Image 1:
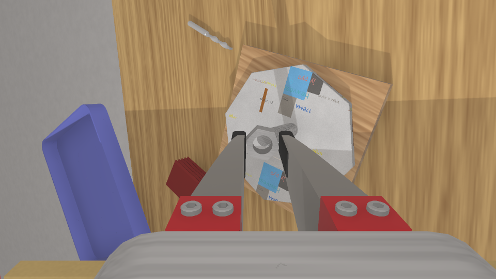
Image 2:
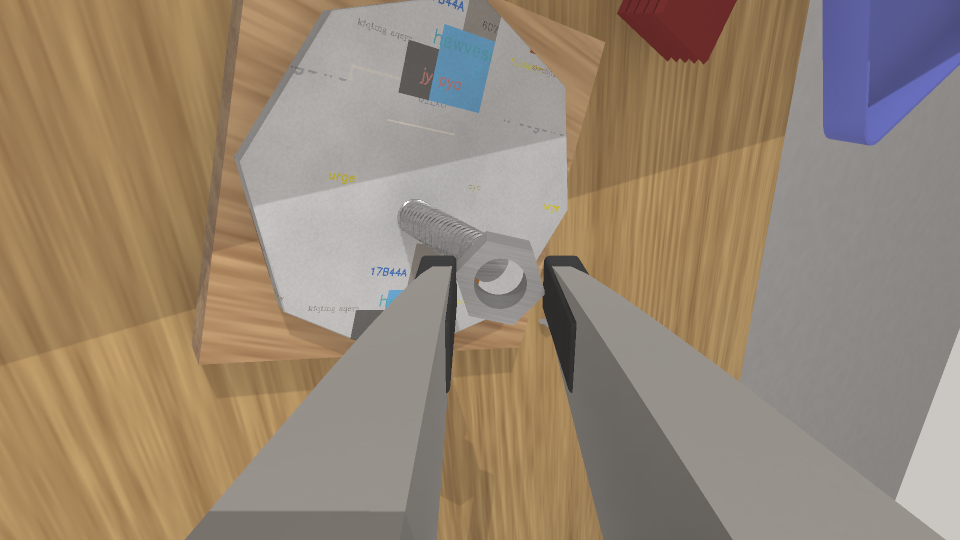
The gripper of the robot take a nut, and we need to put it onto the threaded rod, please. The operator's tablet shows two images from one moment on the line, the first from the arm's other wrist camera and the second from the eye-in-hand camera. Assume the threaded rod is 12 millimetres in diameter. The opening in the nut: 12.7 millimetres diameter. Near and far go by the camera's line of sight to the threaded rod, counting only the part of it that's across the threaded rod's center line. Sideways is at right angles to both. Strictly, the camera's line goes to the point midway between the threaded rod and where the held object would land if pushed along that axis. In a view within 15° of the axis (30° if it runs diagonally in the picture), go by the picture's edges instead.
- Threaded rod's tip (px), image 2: (492,262)
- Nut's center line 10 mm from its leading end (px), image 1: (262,144)
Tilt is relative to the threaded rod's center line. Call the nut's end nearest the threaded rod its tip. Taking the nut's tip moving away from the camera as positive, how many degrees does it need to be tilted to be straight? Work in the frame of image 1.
-29°
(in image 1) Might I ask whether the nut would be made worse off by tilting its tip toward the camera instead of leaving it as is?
No
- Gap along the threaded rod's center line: 6.0 mm
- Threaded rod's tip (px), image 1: (263,138)
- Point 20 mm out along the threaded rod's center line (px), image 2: (539,289)
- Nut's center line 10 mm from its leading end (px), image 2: (500,283)
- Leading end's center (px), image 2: (498,271)
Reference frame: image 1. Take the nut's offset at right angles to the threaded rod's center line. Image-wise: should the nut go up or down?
Up
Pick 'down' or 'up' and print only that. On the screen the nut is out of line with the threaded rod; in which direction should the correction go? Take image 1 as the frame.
up
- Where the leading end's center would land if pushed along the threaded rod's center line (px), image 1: (266,138)
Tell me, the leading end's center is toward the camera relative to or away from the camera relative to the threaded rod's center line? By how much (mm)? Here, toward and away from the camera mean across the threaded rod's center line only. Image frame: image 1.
Toward, 1.9 mm
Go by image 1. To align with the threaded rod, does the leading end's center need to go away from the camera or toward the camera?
Away
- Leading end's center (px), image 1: (261,140)
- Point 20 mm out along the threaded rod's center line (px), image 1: (247,143)
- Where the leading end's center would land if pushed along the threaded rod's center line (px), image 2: (485,263)
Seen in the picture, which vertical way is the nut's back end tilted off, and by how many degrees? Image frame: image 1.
Down, 17°
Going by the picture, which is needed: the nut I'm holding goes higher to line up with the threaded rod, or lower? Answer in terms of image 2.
higher
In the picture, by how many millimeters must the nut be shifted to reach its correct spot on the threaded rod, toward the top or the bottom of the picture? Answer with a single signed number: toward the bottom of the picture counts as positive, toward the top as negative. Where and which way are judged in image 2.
-1.2 mm
